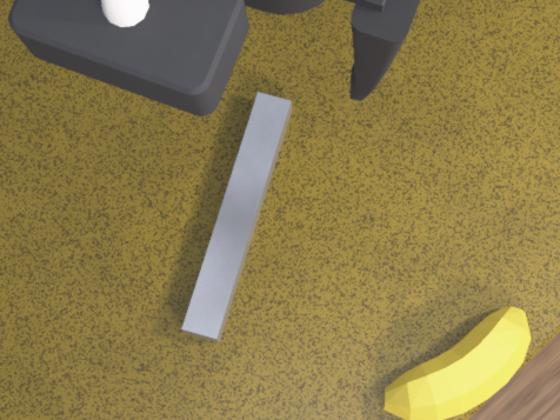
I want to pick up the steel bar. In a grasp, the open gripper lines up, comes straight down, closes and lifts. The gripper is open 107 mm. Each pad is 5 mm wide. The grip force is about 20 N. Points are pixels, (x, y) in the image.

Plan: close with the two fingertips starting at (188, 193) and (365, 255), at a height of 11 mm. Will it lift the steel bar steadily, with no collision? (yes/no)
yes
